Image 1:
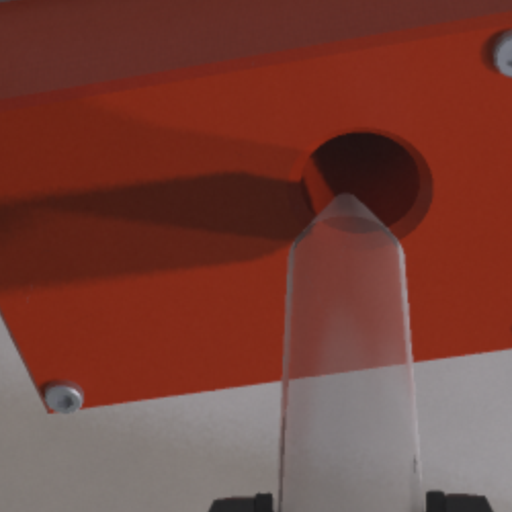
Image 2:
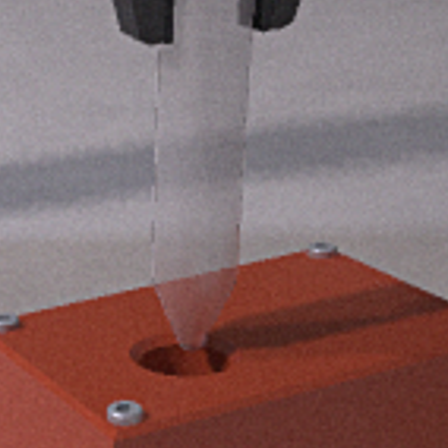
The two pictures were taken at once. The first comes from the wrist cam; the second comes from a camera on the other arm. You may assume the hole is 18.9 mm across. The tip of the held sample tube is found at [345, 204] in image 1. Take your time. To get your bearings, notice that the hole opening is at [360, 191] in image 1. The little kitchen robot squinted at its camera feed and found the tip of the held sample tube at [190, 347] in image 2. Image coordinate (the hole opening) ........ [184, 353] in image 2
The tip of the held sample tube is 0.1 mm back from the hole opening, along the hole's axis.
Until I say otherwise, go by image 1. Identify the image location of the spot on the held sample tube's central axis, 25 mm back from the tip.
[346, 304]

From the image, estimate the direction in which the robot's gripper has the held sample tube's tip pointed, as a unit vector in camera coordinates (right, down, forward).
[0.00, -0.65, 0.76]

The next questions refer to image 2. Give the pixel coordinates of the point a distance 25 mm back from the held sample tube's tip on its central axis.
[195, 234]

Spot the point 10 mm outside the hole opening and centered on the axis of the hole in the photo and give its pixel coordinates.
[186, 309]

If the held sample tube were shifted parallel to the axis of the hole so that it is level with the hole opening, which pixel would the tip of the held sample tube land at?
[190, 347]

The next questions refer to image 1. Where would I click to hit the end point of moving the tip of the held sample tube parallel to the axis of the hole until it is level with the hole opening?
[345, 204]

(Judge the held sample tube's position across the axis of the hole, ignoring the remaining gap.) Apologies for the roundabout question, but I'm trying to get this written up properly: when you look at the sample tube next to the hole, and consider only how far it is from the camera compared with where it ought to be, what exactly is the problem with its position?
It's too far from the camera

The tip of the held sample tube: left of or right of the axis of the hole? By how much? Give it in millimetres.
2 mm left

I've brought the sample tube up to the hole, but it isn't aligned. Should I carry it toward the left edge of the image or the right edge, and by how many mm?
The right edge, 2 mm

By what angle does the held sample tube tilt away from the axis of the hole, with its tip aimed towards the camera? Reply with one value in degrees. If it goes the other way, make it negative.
0

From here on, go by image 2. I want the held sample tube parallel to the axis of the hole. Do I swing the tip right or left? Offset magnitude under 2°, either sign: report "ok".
ok
